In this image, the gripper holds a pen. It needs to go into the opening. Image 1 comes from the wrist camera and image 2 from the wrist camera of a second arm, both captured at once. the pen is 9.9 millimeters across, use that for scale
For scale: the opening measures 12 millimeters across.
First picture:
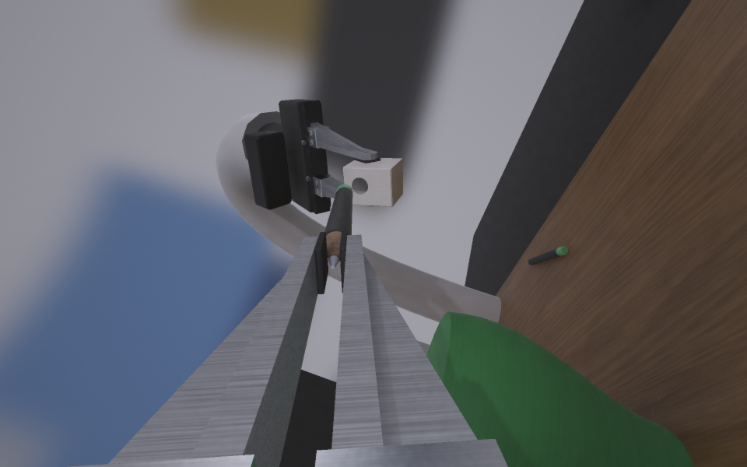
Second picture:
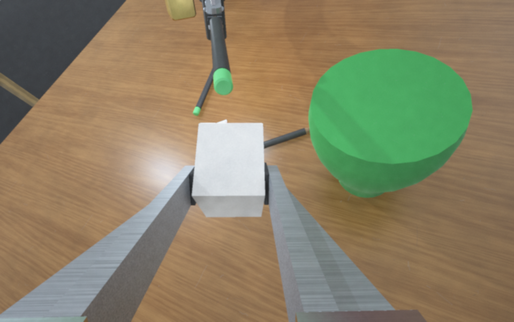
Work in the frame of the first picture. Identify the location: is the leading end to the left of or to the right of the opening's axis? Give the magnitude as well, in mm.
0.7 mm right
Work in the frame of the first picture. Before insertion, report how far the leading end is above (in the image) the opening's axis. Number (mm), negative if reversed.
4.8
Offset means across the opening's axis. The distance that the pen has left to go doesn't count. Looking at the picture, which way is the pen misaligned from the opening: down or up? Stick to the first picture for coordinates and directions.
Up
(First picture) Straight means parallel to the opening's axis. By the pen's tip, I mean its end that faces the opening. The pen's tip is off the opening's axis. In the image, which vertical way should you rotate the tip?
Up
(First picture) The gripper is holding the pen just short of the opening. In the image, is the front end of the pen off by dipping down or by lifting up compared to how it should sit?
down
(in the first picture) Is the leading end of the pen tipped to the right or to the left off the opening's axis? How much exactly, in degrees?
20° left
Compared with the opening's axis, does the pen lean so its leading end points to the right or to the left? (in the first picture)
Left
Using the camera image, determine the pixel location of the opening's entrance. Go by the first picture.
(359, 186)
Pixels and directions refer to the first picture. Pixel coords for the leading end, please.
(344, 191)
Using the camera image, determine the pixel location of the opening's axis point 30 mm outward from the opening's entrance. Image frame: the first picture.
(343, 199)
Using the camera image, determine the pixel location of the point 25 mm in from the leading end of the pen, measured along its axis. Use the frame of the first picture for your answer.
(343, 199)
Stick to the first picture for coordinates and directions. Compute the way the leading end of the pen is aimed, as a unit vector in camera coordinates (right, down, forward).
[-0.05, -0.27, 0.96]
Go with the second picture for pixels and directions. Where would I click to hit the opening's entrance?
(231, 136)
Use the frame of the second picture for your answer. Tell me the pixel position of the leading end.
(223, 87)
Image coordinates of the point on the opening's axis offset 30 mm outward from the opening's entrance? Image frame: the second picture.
(232, 85)
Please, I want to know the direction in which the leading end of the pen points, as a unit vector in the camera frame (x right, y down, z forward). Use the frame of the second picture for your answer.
[0.15, 0.69, -0.71]
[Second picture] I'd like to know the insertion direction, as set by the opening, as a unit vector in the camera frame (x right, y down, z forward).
[0.02, 0.91, -0.42]
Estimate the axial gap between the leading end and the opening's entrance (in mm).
29.6
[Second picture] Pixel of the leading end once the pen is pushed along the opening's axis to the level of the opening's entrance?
(221, 137)
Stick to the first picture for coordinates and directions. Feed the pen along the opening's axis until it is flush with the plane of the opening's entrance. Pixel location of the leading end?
(360, 179)
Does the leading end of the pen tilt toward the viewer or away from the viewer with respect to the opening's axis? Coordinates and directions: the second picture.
Toward
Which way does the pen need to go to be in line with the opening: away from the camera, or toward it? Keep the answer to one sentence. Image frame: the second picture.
It needs to go toward the camera.
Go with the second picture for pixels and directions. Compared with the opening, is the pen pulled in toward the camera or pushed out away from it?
Pushed out
